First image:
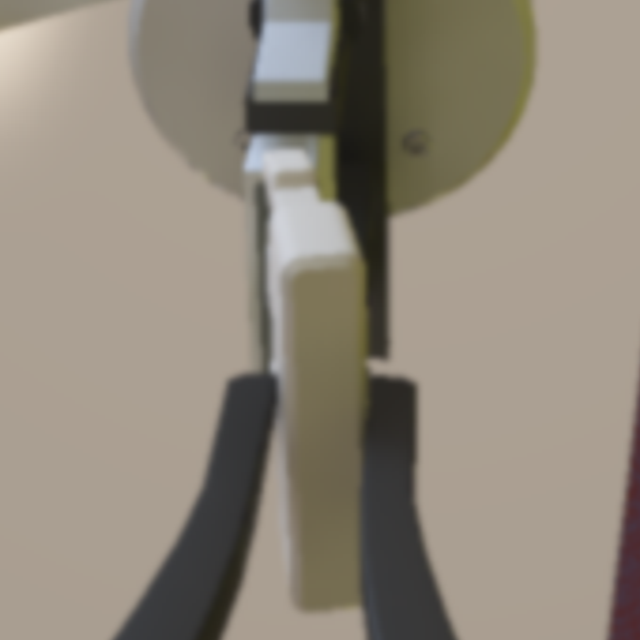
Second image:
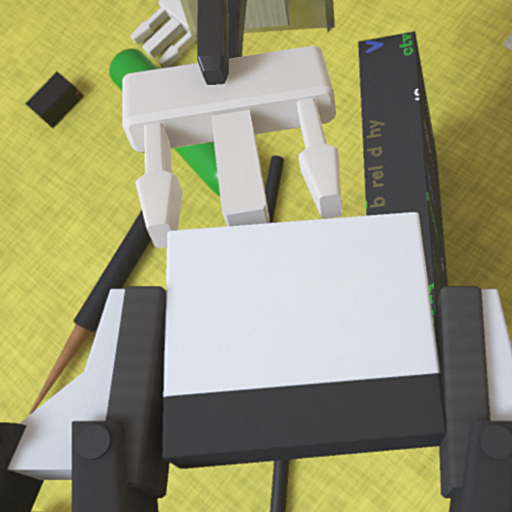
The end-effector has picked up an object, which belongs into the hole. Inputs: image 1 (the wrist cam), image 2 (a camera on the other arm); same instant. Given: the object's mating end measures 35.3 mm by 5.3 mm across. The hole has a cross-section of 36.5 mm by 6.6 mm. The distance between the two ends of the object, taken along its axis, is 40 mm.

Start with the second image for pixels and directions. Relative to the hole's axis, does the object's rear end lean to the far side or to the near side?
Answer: far side
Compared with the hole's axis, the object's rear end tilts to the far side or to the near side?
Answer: far side
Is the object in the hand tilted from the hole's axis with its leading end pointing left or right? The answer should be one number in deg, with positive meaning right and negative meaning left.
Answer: 5
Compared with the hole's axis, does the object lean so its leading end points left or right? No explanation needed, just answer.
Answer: right
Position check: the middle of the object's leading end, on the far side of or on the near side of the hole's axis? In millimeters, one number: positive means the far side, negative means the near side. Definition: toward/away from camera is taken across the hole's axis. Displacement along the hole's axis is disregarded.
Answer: 2.2
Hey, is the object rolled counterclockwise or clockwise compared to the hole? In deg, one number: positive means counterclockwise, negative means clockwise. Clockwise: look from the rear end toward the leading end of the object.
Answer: 0
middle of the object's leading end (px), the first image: [288, 268]
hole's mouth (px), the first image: [283, 303]
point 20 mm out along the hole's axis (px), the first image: [265, 400]
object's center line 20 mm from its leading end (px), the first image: [305, 344]
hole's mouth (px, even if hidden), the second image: [296, 236]
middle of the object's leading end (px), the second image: [247, 221]
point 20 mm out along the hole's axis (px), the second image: [290, 136]
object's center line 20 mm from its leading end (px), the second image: [235, 142]
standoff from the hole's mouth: 4.4 mm
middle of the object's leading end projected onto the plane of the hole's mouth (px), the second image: [247, 244]
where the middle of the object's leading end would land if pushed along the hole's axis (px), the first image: [291, 249]
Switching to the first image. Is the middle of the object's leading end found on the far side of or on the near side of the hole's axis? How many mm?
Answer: near side, 8.2 mm
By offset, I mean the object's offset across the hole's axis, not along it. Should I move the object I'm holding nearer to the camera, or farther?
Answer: I should move it farther.
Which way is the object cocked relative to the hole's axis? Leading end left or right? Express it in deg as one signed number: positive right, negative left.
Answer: -10
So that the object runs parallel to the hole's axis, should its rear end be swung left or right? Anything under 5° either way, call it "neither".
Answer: left
